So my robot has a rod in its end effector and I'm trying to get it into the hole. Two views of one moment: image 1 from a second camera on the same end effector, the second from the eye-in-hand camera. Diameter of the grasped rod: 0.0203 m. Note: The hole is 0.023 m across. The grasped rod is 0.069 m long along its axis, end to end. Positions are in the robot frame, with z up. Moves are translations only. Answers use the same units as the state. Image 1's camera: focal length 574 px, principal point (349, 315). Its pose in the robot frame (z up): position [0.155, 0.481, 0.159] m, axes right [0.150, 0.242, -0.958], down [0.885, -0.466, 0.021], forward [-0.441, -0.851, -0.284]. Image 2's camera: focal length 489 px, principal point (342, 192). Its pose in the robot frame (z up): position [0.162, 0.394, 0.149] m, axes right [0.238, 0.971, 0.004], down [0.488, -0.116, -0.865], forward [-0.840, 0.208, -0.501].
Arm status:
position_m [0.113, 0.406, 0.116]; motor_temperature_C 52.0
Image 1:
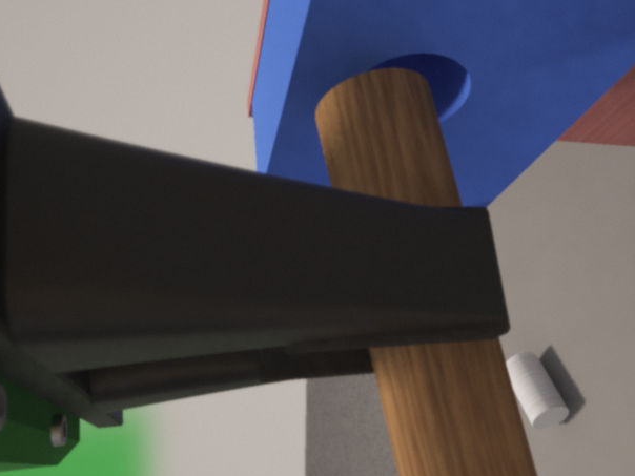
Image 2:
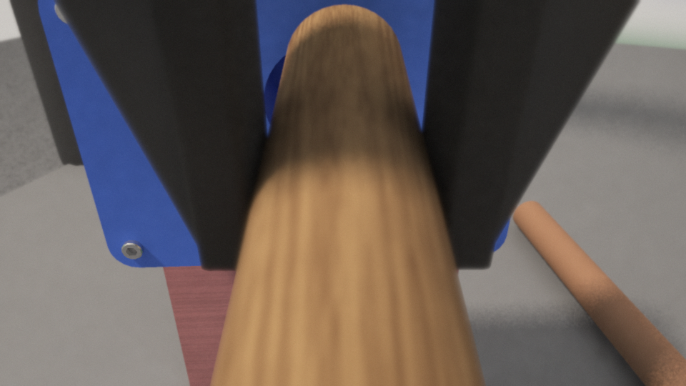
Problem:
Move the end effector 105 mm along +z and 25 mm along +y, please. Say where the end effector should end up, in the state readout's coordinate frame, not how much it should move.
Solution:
[0.113, 0.431, 0.221]
